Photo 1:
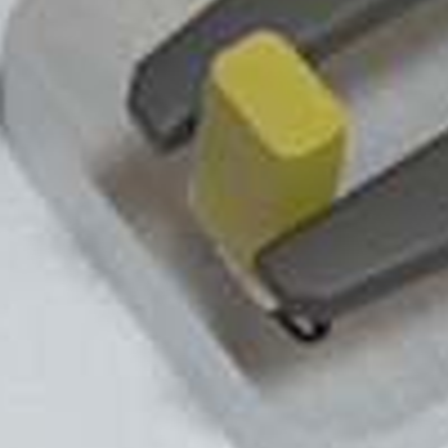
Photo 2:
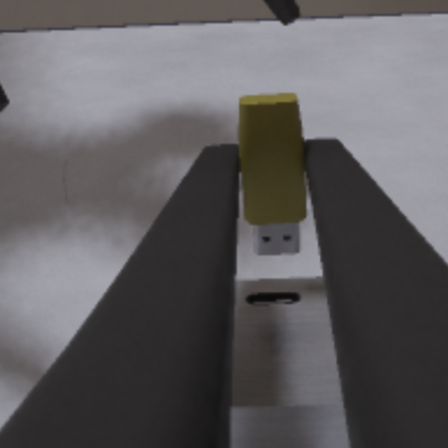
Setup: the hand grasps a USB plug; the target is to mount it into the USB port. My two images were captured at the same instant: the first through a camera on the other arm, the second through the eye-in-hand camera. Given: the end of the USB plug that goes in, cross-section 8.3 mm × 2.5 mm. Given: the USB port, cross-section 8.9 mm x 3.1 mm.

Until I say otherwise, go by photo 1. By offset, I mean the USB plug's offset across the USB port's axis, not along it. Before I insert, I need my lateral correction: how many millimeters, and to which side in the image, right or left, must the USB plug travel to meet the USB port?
3 mm, right

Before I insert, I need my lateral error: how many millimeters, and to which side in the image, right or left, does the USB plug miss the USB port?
3 mm, left

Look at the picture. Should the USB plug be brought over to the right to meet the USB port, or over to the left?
right

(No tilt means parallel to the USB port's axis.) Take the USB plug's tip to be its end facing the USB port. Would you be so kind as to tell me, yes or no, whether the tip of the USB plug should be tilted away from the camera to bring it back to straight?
No

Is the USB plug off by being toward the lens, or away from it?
Toward the lens, 2 mm.

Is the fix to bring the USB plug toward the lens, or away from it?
Away from the lens, 2 mm.
